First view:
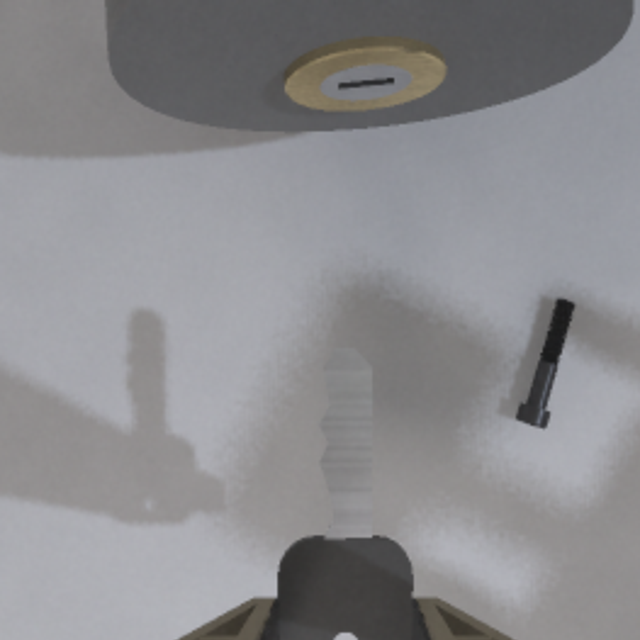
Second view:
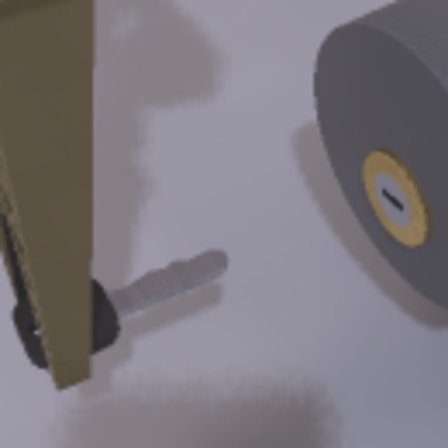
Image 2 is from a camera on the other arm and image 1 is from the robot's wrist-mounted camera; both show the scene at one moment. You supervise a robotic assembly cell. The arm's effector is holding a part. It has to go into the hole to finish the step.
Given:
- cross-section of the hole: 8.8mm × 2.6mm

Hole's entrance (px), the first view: x=366, y=83
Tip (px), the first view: x=344, y=348
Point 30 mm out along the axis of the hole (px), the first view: x=390, y=258
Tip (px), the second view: x=226, y=256
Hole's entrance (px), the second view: x=393, y=200
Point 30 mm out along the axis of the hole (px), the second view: x=292, y=252
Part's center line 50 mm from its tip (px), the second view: x=24, y=338
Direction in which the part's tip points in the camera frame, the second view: [0.88, -0.31, 0.35]
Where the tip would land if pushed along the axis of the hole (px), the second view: x=372, y=181
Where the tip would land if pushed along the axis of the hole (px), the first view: x=311, y=89
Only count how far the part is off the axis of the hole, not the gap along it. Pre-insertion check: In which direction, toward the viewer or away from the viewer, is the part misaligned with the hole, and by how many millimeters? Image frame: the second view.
Away from the viewer, 6 mm
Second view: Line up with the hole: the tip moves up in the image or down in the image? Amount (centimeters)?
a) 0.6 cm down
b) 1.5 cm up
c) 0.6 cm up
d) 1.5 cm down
a
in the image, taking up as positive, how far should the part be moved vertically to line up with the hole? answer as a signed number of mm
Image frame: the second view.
-6 mm
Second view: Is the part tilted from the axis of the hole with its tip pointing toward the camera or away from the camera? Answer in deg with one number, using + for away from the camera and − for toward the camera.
-4
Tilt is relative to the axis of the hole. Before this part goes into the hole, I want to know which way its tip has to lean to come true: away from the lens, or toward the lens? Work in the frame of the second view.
Away from the lens
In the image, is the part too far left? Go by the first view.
Yes
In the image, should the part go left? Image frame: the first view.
No
